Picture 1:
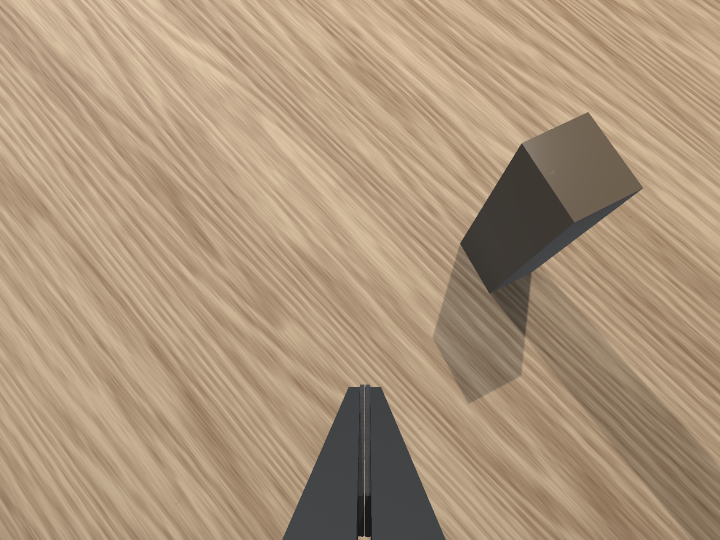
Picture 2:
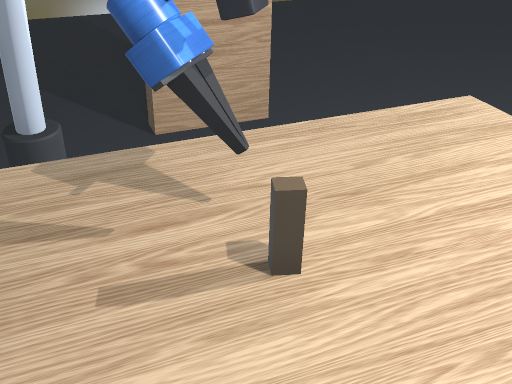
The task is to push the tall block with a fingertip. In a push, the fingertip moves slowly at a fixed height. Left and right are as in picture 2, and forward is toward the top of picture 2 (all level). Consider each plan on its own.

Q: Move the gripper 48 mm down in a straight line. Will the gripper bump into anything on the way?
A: No.

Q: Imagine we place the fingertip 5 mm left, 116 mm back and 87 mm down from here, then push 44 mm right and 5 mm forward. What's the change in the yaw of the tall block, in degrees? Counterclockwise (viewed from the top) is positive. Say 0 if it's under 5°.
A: 20

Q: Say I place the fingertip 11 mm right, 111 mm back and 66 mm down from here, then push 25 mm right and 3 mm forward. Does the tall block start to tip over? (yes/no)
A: no

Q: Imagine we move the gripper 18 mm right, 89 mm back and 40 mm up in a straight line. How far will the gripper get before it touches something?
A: All the way

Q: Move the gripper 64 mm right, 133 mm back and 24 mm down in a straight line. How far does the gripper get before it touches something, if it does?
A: About 87 mm

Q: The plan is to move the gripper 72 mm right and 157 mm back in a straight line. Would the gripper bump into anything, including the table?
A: Yes.
